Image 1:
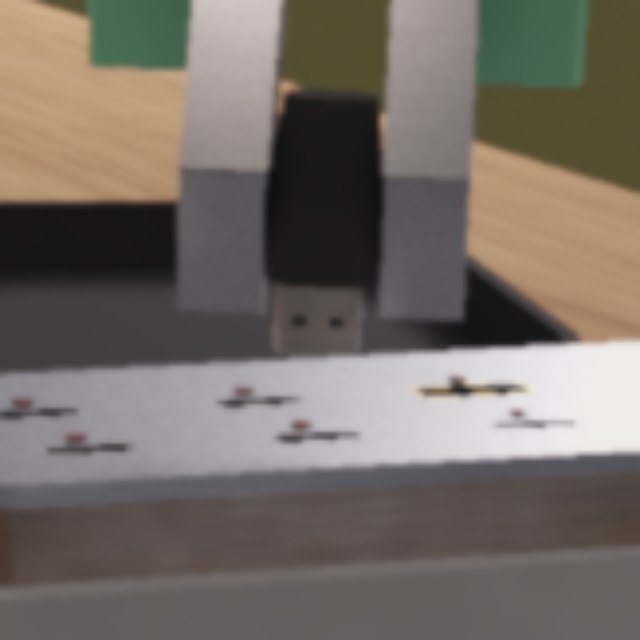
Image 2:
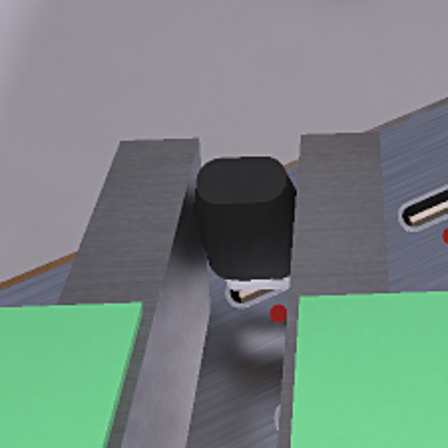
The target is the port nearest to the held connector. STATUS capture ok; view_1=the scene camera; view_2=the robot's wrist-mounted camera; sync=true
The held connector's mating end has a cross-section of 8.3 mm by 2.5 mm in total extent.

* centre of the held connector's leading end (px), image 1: x=316, y=353
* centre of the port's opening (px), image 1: x=316, y=436
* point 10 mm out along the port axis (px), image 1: x=321, y=333
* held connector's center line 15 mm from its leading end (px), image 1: x=325, y=199
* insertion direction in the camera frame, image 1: [-0.06, 0.99, 0.09]
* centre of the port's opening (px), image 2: x=265, y=281
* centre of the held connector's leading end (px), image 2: x=263, y=279
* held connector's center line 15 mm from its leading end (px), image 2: x=251, y=223
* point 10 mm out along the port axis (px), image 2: x=258, y=249
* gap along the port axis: 8 mm
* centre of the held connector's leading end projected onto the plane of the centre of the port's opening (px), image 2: x=268, y=302
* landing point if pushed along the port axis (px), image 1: x=312, y=430
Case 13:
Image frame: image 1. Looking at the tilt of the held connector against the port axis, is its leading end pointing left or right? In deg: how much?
1° left
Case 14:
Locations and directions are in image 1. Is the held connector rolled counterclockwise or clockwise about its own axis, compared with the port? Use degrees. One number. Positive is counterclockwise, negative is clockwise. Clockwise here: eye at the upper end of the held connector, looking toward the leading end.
-22
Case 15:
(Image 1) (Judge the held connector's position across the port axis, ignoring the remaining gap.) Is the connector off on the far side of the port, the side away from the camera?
Yes
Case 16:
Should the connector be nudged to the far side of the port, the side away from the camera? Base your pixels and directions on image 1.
No
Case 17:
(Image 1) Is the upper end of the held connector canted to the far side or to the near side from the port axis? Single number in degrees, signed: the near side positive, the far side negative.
1
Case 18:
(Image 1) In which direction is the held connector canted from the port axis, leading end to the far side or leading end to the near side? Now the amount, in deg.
1° to the far side
